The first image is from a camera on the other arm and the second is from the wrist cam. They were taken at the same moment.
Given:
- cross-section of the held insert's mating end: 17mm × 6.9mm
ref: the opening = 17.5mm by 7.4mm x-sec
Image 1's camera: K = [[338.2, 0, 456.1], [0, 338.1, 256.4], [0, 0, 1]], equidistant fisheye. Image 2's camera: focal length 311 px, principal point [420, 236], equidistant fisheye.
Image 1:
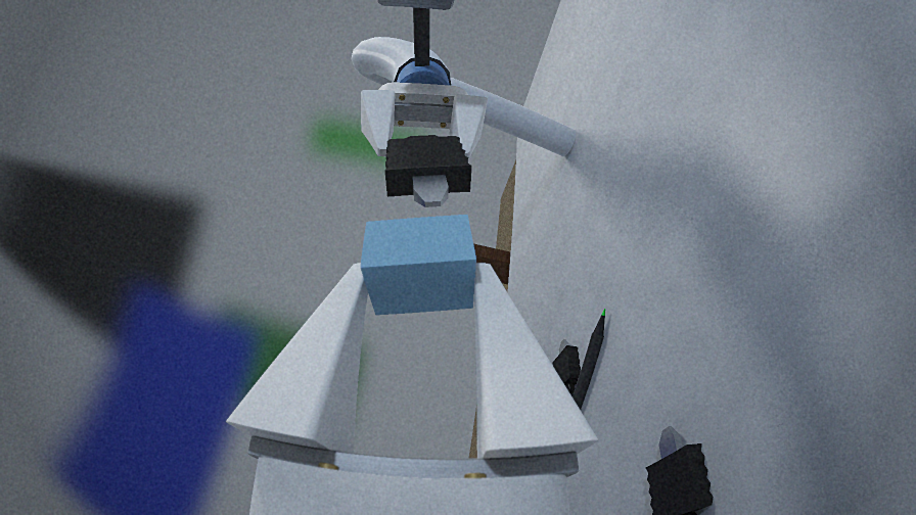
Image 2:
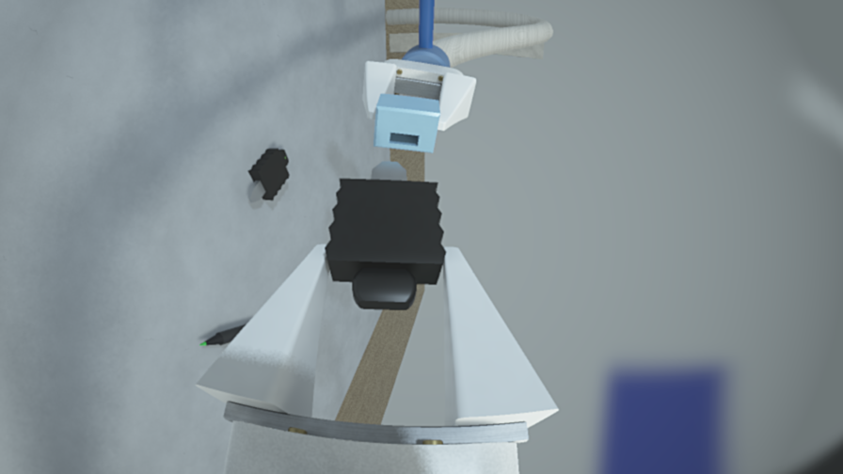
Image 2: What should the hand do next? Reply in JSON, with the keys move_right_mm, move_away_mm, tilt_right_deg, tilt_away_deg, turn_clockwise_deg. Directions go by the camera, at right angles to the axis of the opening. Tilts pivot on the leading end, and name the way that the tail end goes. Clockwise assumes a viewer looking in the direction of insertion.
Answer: {"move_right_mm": 6.3, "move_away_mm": 0.5, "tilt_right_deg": -3, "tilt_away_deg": -5, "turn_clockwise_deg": 2}
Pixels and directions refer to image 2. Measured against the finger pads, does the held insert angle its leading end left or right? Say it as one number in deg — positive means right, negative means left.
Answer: -3
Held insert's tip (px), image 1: [432, 204]
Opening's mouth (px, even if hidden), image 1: [421, 251]
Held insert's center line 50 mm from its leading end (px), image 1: [425, 159]
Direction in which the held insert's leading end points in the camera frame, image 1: [0.15, 0.66, -0.73]
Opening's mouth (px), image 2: [404, 139]
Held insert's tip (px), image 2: [389, 163]
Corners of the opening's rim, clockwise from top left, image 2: [390, 132], [419, 135], [417, 146], [389, 143]
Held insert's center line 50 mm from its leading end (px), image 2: [386, 238]
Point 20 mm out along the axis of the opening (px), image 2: [402, 156]
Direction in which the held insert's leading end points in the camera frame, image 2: [-0.04, -0.77, 0.64]
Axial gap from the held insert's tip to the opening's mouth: 0.030 m
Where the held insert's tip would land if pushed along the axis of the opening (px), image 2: [393, 137]
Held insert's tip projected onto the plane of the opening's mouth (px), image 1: [436, 249]
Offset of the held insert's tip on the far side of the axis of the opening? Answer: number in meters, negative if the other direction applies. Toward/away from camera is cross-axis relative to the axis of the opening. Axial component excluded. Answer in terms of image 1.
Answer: -0.001
